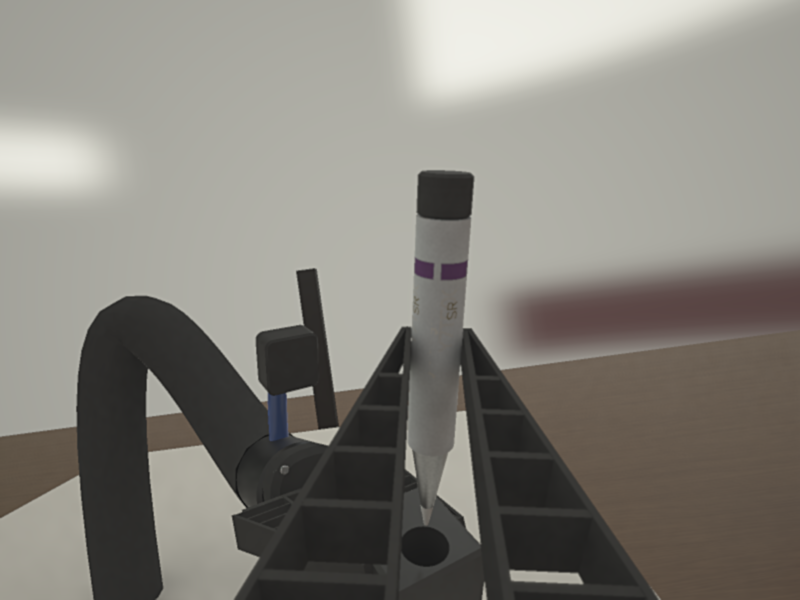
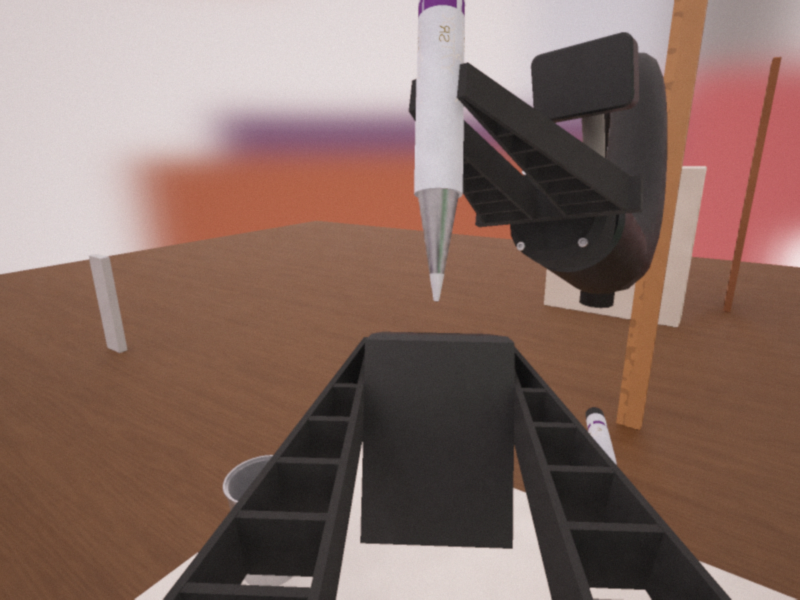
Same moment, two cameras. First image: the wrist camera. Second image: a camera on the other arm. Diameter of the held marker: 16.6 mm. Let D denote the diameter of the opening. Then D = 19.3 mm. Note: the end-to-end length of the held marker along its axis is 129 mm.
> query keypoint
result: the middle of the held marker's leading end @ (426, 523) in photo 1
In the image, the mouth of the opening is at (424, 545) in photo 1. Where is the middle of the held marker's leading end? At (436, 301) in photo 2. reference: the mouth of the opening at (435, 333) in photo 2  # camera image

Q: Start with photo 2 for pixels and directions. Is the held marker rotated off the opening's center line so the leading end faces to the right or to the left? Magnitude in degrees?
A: Left, 0.1 degrees
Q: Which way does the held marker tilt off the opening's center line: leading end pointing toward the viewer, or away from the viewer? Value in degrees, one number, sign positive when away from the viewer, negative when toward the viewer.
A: 0.0
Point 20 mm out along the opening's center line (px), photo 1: (427, 503)
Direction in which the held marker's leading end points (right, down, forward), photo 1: [-0.03, 0.95, 0.32]
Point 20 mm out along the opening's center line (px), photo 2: (436, 274)
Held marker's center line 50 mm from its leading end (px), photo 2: (438, 157)
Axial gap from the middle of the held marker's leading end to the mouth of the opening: 10.9 mm
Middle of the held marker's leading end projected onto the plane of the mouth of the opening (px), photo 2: (435, 333)
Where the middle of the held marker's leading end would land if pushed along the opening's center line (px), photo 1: (424, 546)
